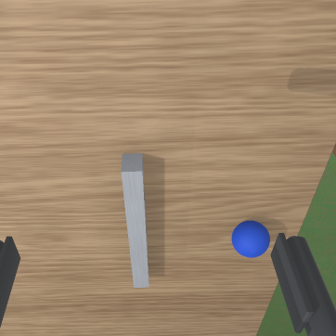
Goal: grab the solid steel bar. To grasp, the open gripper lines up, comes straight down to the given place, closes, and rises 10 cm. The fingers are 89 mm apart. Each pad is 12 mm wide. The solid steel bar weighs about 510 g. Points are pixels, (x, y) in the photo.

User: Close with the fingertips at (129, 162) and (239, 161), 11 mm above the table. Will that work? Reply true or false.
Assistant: false
